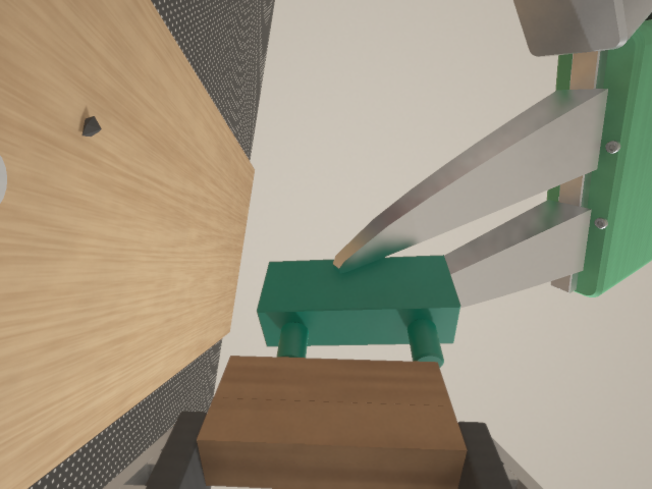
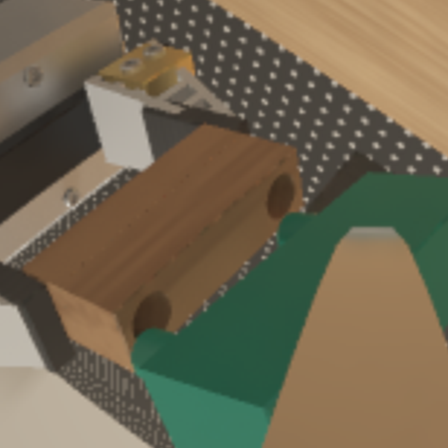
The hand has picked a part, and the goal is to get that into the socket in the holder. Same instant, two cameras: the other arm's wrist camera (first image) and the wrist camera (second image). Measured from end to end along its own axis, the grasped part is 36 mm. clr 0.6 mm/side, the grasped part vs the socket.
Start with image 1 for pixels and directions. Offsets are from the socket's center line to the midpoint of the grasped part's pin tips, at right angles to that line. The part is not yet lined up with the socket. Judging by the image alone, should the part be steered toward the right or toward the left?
Toward the left
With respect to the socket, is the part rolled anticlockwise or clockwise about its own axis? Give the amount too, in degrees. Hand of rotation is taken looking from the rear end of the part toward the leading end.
Clockwise, 5°
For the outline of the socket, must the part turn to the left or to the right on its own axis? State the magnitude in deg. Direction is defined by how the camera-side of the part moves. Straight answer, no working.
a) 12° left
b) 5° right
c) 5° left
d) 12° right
b
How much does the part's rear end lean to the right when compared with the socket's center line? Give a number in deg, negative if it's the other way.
1
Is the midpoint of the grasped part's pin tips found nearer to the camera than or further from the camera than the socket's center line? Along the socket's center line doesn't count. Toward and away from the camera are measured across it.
Further
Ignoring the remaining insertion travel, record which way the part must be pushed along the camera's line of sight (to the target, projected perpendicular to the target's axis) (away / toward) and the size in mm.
Toward, 1 mm
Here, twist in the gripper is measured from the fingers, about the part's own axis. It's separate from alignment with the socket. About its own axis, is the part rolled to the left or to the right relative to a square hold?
Right
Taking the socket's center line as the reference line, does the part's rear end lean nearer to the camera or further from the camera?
Nearer
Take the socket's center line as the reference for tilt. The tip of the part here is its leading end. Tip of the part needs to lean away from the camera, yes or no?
No
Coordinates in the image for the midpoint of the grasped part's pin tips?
[358, 365]
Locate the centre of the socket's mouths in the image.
[332, 378]
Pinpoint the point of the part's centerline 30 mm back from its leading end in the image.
[356, 288]
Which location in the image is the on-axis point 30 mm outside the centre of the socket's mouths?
[335, 311]
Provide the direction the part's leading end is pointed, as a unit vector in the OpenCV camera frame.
[-0.04, 0.60, -0.80]
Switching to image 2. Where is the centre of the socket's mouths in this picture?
[221, 252]
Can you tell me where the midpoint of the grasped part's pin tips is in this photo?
[224, 288]
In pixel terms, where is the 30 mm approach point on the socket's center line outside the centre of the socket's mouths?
[366, 305]
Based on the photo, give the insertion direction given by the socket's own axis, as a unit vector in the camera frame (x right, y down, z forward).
[-0.86, -0.28, 0.42]
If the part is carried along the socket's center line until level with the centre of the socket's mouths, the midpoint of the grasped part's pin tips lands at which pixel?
[198, 278]
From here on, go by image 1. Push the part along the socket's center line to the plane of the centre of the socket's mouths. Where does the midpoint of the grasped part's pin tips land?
[359, 381]
